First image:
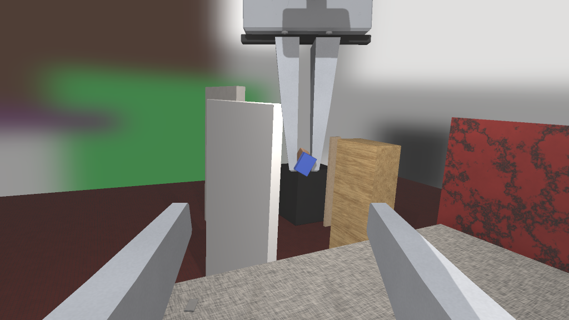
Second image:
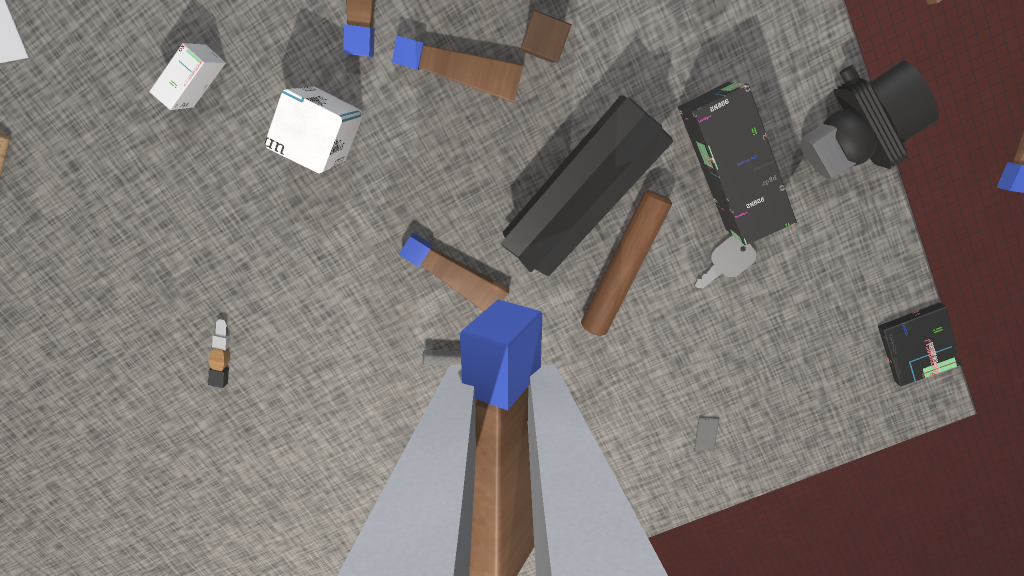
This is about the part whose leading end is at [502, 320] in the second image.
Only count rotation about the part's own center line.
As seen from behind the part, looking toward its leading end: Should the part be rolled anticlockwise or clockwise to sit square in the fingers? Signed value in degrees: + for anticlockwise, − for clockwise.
-29
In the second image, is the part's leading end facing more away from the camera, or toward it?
Toward
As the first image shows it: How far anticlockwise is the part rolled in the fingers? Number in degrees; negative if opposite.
-29
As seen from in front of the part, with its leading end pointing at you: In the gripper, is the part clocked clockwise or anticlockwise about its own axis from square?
Clockwise
